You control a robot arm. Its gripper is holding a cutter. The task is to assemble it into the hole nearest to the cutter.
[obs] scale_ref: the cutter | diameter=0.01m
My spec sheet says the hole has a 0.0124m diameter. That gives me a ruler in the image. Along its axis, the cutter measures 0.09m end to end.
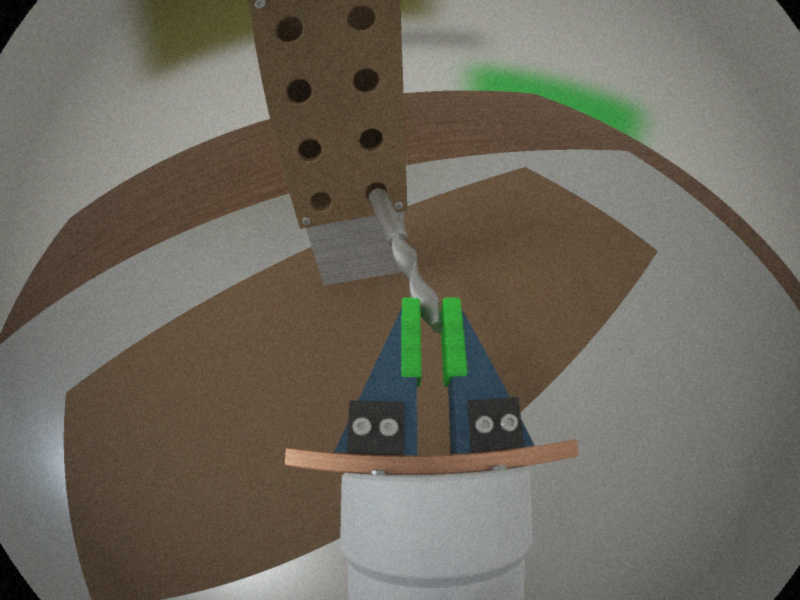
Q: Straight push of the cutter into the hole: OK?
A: No. Swing the cutter's tail end 6 deg left and 5 deg towards the camera, pivoting on its leading end. Then guide it straight in.
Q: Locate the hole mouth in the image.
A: [376, 192]
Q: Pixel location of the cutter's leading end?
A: [377, 194]
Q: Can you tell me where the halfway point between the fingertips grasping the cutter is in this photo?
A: [430, 307]
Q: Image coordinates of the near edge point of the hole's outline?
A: [374, 183]
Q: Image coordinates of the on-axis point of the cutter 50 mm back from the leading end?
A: [404, 253]
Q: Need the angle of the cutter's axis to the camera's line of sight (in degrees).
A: 35 deg
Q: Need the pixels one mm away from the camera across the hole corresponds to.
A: 1.5
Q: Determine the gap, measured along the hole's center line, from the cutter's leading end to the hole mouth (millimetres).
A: 2.9 mm
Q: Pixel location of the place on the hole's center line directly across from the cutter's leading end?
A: [377, 195]
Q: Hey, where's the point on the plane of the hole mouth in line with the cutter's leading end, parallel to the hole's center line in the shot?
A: [376, 192]
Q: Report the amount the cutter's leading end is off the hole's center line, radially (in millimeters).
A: 0.3 mm
